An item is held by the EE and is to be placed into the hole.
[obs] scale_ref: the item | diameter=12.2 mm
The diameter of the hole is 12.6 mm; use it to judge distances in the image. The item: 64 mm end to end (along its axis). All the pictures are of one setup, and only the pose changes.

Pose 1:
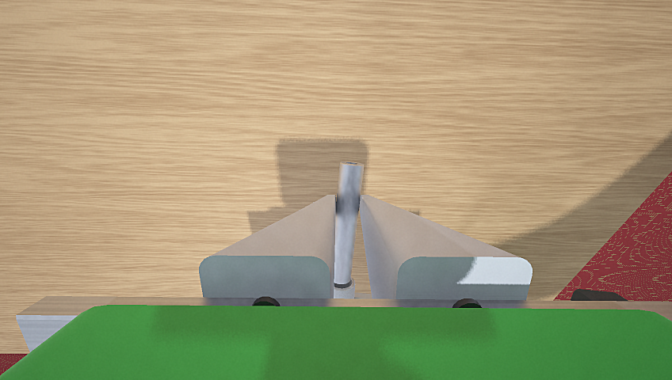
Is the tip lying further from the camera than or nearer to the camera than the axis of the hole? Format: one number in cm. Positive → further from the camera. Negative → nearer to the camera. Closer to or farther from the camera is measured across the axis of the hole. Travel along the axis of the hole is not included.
-0.1
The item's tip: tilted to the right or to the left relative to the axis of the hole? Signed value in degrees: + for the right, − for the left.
-2.9
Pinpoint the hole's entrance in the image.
x=340, y=281

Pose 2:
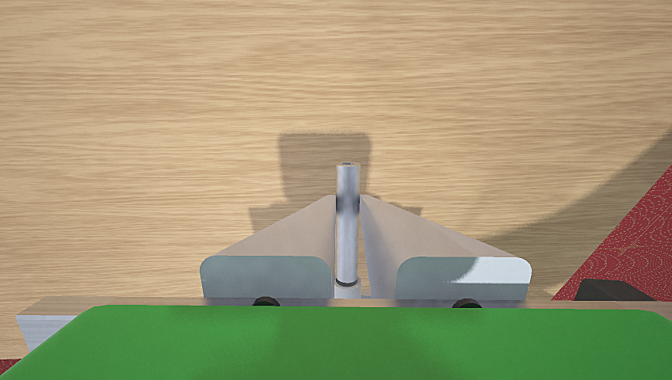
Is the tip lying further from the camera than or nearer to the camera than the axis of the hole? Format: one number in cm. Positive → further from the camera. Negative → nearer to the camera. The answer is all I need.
0.0
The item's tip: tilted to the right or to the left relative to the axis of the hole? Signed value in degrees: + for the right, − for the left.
0.0
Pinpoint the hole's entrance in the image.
x=346, y=279

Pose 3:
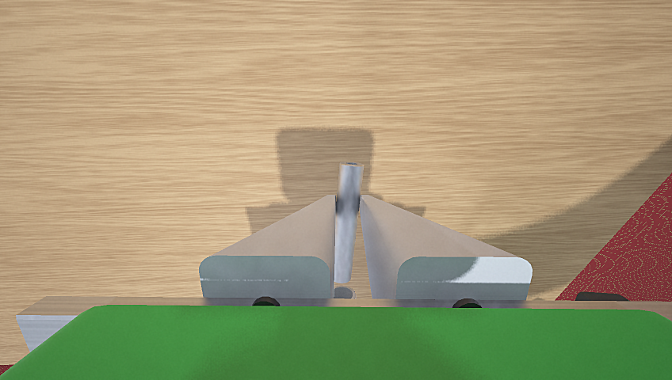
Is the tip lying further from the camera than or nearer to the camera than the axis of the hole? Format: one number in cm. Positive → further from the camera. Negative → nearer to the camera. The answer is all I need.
0.2
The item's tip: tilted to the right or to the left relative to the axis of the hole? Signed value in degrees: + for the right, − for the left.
-4.9
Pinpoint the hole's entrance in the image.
x=341, y=294

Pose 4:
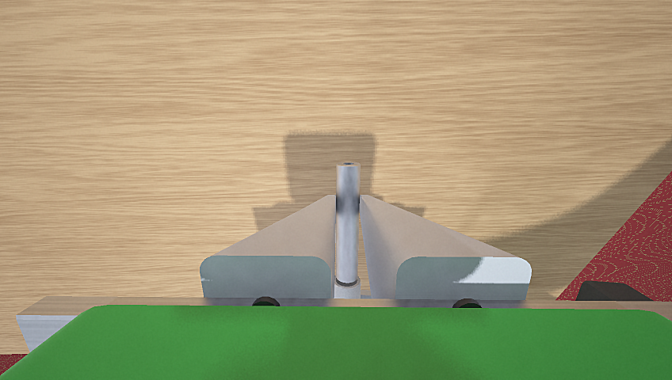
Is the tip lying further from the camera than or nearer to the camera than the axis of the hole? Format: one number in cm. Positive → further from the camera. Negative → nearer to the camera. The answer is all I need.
-0.2
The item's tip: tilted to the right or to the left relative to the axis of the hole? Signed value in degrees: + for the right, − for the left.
0.0
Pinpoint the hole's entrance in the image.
x=346, y=279
